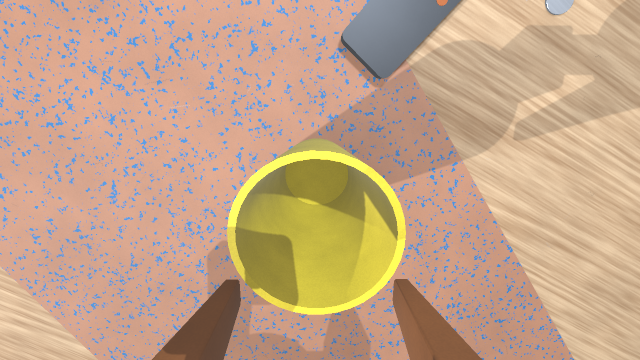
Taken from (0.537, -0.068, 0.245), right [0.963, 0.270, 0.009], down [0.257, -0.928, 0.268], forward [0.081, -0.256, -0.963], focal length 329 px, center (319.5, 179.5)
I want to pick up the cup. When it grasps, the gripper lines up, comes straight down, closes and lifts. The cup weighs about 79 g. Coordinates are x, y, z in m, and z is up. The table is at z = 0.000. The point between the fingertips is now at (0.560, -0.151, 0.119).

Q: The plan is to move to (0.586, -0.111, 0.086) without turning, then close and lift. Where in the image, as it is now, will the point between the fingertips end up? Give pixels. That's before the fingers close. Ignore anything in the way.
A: (386, 199)

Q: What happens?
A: It's held firmly, and lifts cleanly.

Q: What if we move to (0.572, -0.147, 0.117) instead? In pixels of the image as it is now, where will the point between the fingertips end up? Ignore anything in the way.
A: (346, 285)

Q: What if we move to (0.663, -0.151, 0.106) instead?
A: (515, 321)

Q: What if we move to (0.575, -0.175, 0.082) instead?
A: (331, 293)

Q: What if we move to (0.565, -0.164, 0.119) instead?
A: (320, 318)

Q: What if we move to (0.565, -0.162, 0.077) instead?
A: (320, 265)

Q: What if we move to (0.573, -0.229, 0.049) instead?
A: (305, 328)
